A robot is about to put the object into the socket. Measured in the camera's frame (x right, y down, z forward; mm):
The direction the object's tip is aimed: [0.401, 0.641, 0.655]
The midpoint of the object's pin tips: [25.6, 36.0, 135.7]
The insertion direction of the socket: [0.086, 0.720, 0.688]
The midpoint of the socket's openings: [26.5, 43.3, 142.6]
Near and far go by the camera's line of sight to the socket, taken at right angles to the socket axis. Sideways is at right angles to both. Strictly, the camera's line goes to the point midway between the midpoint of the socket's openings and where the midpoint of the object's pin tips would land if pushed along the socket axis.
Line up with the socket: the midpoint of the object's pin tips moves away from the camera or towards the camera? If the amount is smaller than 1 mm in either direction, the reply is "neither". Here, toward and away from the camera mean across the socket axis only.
neither
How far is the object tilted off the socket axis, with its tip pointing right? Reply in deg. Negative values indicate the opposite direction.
18
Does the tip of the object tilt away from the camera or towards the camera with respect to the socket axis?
away
